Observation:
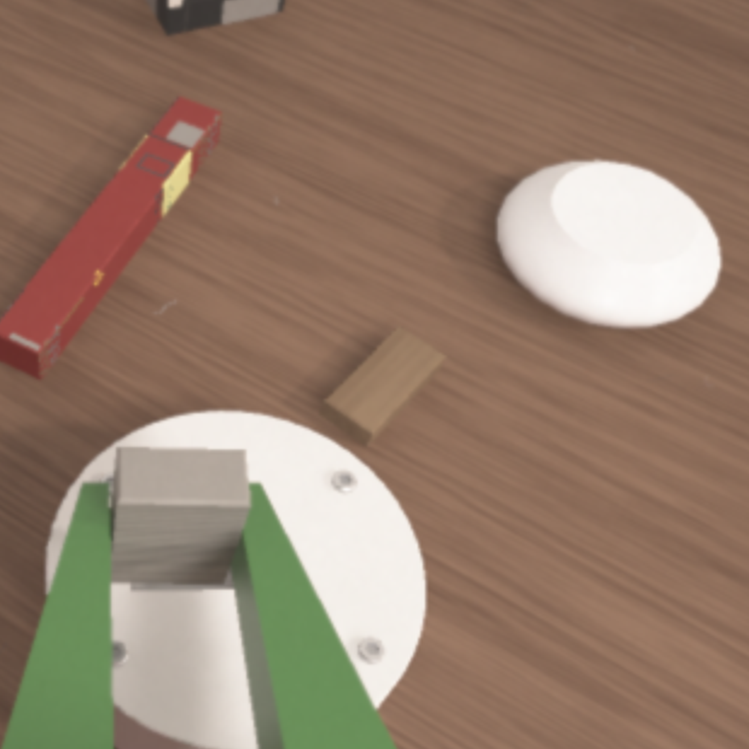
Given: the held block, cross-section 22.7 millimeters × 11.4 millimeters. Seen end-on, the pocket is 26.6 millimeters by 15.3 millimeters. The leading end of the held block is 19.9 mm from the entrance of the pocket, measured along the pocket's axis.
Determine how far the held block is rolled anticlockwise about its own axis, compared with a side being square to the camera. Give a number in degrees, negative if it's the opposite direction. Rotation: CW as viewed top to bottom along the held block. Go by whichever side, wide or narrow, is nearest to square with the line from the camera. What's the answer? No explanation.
13

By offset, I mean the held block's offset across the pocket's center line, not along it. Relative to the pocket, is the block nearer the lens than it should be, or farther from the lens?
Nearer

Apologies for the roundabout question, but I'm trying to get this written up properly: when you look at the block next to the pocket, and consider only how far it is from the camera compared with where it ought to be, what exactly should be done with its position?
Move it farther from the camera

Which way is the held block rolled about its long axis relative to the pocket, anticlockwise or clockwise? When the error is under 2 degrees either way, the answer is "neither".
neither

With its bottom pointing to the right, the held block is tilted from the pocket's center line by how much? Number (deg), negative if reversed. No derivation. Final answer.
-2

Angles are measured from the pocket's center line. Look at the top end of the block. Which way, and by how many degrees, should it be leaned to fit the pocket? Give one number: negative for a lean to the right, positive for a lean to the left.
+2°

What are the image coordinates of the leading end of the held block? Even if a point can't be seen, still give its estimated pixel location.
(165, 559)

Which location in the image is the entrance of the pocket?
(189, 558)

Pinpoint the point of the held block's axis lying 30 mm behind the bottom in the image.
(181, 481)

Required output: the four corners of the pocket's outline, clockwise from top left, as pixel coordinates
(128, 529), (246, 527), (252, 589), (130, 591)

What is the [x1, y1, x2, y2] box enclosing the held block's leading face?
[111, 536, 219, 583]

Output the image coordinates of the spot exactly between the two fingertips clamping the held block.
(169, 508)

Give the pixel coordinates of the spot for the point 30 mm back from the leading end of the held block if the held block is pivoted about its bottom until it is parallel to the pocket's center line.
(174, 481)

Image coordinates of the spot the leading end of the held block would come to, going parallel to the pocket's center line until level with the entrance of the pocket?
(159, 600)
